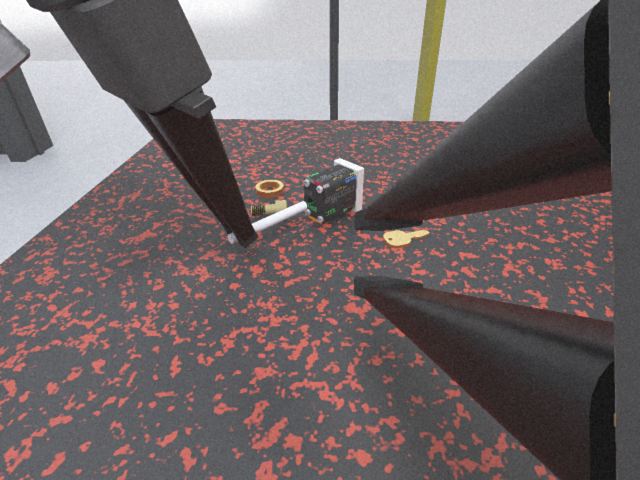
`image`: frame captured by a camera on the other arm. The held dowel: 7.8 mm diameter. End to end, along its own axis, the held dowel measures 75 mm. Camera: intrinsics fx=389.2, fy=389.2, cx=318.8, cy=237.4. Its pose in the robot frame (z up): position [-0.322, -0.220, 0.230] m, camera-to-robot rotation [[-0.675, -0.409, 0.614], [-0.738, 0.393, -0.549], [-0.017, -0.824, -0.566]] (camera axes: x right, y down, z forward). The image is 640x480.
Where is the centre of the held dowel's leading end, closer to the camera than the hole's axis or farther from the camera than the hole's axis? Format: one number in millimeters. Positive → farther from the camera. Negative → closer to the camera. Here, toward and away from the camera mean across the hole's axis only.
0.0
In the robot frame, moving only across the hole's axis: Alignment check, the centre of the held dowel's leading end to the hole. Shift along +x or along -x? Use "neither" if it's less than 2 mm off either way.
neither
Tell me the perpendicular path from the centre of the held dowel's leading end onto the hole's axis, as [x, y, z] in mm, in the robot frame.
[0.0, 0.0, 0.0]
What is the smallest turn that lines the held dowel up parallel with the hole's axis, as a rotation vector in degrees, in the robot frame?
[0, 0, 0]
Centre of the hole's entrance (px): (311, 202)
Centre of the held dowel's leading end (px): (304, 205)
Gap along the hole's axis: 7.6 mm
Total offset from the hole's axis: 0.0 mm
